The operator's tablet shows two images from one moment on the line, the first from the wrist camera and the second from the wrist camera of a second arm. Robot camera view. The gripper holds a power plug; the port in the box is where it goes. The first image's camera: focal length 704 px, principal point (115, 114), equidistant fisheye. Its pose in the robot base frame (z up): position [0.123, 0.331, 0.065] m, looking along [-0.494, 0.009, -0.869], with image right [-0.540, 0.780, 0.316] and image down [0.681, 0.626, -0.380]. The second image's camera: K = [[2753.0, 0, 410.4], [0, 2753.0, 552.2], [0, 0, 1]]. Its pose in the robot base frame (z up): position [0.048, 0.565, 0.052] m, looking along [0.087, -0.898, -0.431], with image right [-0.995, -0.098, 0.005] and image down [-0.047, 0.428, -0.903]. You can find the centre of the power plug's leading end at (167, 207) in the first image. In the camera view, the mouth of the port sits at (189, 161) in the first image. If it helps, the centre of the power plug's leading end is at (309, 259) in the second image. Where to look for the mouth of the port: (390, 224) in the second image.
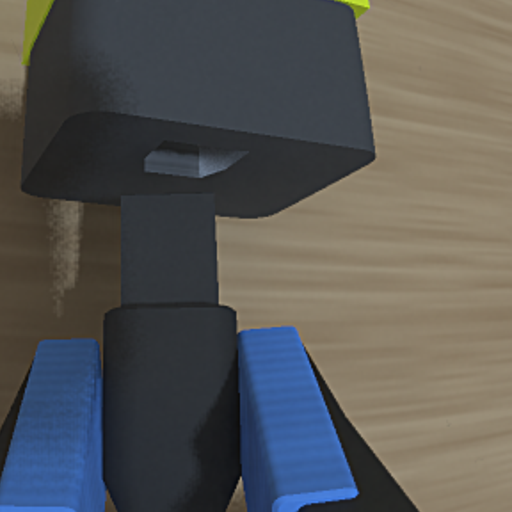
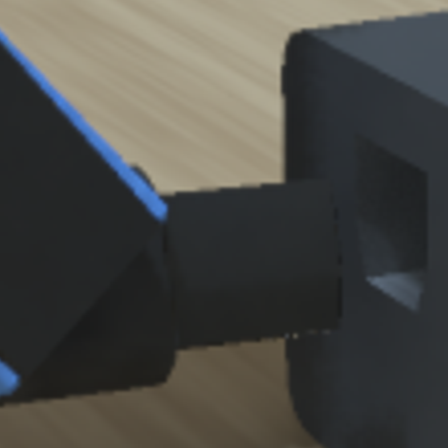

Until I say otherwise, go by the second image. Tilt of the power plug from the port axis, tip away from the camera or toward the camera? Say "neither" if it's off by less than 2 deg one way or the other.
neither

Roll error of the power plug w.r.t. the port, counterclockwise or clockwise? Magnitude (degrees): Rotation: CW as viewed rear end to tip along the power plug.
23 deg counterclockwise

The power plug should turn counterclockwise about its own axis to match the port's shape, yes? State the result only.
No

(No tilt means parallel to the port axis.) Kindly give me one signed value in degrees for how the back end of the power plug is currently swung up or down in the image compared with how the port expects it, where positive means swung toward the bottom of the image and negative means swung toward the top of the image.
-3°

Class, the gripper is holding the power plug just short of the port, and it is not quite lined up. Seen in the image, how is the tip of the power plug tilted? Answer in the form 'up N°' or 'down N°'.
down 3°

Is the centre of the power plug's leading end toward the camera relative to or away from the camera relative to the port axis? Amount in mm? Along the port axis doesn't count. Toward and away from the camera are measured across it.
3 mm away

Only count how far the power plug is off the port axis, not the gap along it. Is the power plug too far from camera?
Yes

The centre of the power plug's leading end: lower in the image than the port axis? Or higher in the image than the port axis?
Lower

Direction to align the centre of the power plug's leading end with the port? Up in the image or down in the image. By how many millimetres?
2 mm up
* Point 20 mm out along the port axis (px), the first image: (192, 297)
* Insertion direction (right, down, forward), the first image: [0.01, -0.91, 0.41]
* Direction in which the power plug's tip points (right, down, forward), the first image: [0.01, -0.89, 0.46]
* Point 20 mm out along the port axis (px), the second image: (173, 261)
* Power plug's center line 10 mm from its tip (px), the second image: (201, 271)
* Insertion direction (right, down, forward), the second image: [0.88, -0.20, 0.43]
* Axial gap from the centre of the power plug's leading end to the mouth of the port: 6 mm
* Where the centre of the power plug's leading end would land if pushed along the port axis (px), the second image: (378, 247)
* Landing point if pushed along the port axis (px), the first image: (167, 165)
